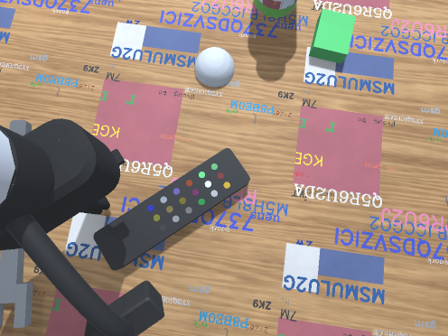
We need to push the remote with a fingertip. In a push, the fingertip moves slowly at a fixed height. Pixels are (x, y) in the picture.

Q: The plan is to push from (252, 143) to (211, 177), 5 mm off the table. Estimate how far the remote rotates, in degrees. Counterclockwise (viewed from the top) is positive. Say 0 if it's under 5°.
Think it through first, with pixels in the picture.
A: In the picture, it goes mostly left.
The center of mass is at (174, 207).
The push's line passes through the center of mass.
Pushing left, through the center of mass, slides it with almost no turn.
Answer: 0
